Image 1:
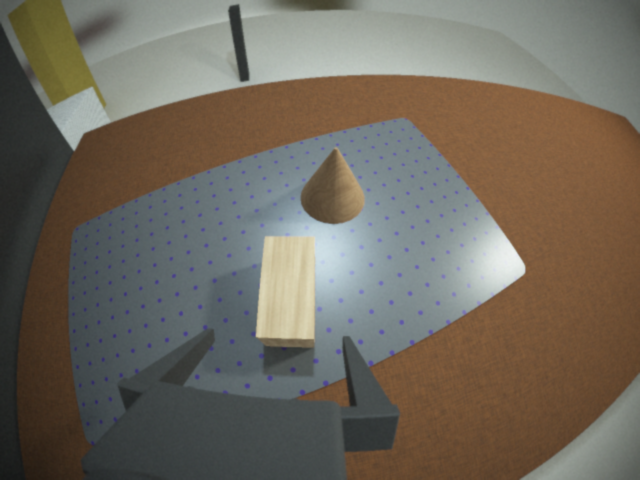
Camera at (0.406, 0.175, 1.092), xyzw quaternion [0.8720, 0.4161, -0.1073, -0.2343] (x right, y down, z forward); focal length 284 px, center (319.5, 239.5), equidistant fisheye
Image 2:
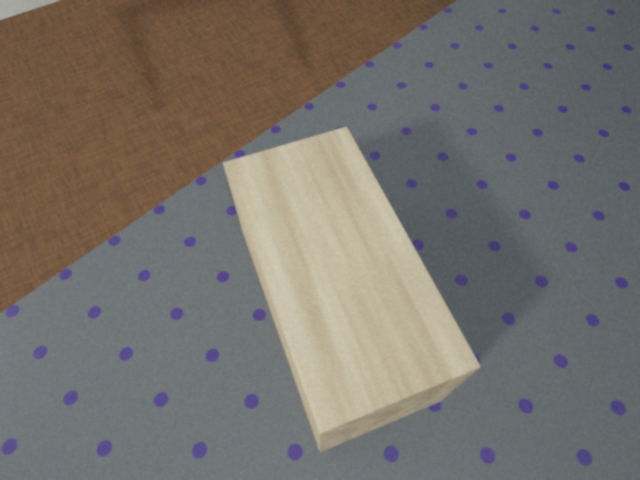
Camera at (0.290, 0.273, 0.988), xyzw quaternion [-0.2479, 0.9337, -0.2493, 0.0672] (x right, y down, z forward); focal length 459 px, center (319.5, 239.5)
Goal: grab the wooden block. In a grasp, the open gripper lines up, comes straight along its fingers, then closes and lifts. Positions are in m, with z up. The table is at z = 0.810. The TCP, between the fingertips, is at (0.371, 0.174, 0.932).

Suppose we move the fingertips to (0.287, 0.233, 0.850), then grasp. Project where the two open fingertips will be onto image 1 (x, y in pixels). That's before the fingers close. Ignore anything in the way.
(249, 247) and (325, 249)

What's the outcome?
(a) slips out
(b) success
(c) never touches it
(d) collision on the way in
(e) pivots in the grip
b
